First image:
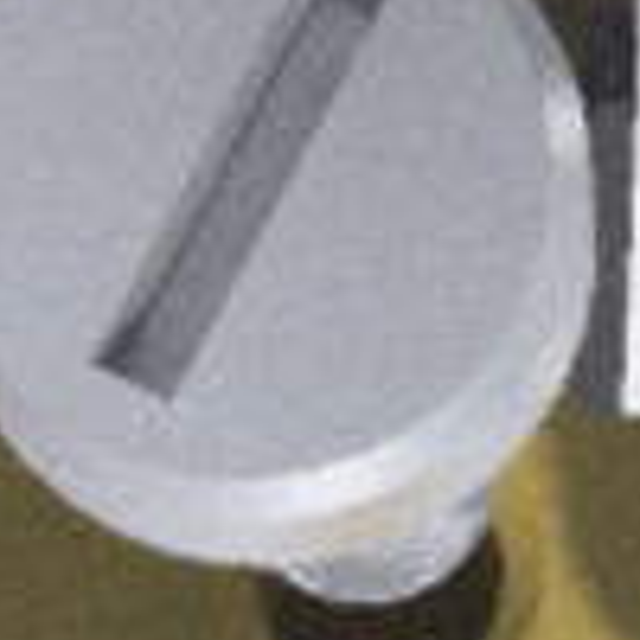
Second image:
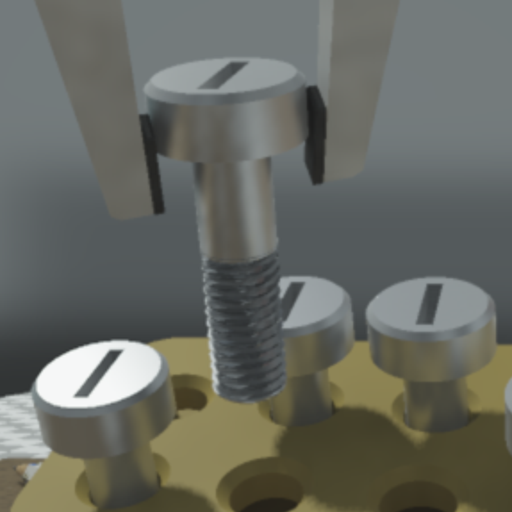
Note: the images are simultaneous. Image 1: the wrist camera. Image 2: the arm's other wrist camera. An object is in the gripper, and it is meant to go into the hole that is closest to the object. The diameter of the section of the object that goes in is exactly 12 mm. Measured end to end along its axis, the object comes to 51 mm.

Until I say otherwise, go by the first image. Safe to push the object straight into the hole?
Not yet. Swing the object's tail end 3.3° to the right, pivoting on its tip. Then push it straight in.
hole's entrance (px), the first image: (377, 563)
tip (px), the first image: (365, 476)
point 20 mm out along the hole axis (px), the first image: (368, 485)
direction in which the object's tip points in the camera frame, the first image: [0.01, 0.16, 0.99]
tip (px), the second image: (250, 385)
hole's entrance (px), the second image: (264, 486)
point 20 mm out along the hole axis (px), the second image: (249, 386)
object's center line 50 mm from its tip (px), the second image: (224, 80)
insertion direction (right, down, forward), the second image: [0.10, 0.90, 0.42]
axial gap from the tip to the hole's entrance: 20.3 mm
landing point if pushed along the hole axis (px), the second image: (266, 487)
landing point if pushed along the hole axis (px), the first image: (374, 556)
